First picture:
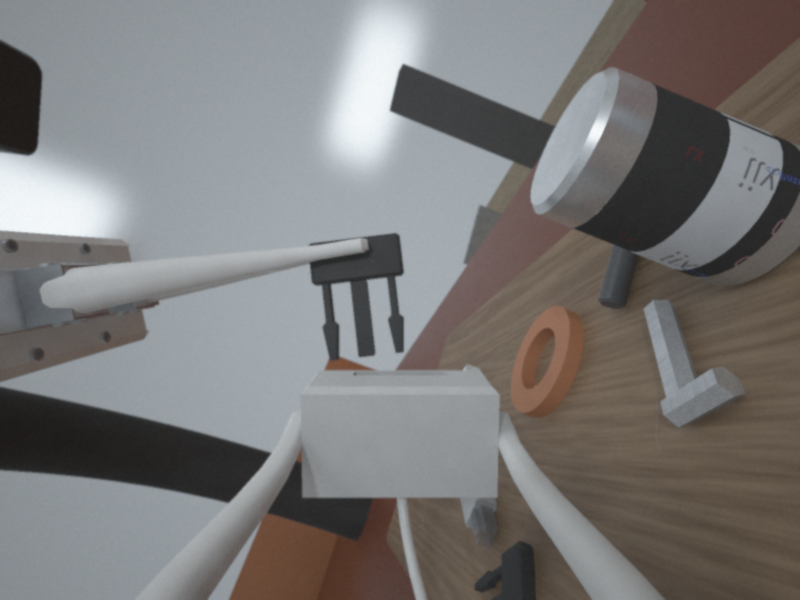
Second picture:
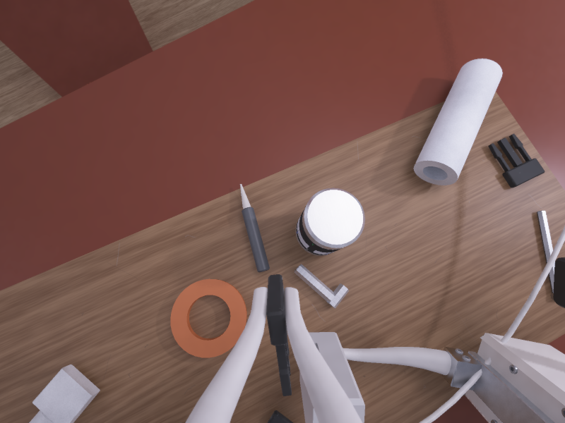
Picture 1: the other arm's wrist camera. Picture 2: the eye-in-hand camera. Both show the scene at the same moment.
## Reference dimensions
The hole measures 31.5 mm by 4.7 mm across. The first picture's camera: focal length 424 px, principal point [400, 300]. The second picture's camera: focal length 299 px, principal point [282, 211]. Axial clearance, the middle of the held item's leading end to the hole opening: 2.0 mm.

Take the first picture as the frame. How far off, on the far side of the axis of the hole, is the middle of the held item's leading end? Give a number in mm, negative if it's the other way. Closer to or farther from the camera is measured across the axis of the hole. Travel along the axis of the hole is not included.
18
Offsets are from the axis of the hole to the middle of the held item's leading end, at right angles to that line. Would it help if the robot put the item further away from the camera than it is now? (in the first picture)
No
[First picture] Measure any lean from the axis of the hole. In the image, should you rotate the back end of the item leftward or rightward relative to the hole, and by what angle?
Rightward, 6°
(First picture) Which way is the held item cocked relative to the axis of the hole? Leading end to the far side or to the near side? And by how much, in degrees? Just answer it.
Near side, 8°
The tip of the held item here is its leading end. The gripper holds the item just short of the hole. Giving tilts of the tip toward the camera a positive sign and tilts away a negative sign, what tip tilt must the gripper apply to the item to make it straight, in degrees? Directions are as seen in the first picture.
-8°
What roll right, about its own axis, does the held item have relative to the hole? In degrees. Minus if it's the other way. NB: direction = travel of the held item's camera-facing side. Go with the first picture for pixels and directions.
-1
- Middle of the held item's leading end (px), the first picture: [367, 356]
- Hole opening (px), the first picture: [400, 373]
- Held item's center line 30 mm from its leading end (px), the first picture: [358, 277]
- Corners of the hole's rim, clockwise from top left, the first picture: [354, 371], [446, 371], [448, 375], [352, 375]
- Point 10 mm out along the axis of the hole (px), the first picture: [400, 344]
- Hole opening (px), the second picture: [317, 359]
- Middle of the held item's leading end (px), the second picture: [286, 371]
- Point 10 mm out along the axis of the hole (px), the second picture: [317, 342]
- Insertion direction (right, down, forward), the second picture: [-0.01, 0.99, 0.13]
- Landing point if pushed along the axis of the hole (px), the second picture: [286, 375]
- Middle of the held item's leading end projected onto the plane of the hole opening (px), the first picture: [367, 361]
